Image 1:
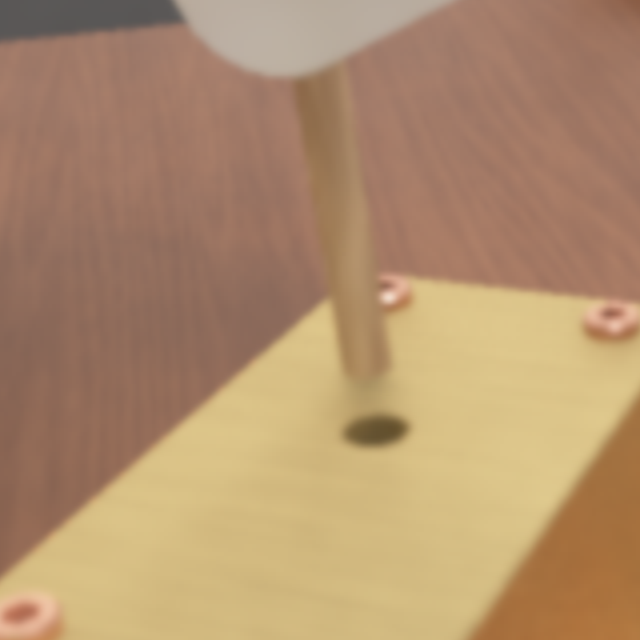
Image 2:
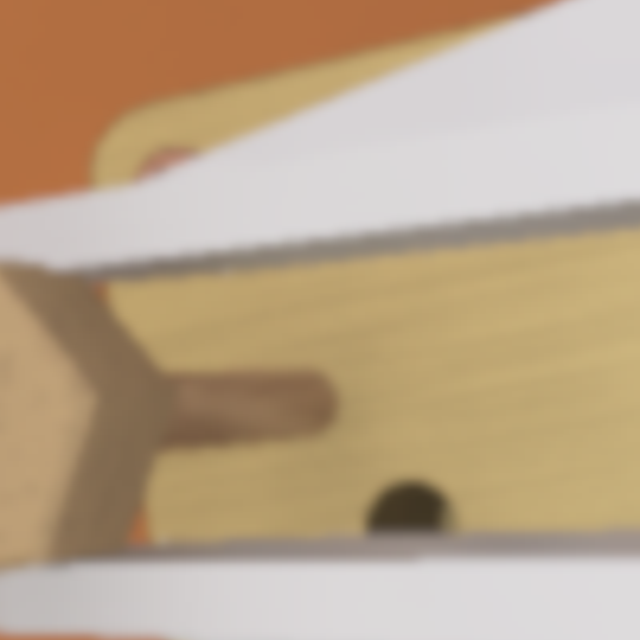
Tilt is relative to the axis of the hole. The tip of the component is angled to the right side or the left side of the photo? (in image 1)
It is angled to the right side.
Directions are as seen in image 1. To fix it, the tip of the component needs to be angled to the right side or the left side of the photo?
It needs to be angled to the left side.
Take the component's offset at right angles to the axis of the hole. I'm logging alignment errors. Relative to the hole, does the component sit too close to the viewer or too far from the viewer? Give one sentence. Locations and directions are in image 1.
It sits too far from the viewer.
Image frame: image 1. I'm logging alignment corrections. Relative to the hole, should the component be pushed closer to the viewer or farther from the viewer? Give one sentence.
It should be pushed closer to the viewer.
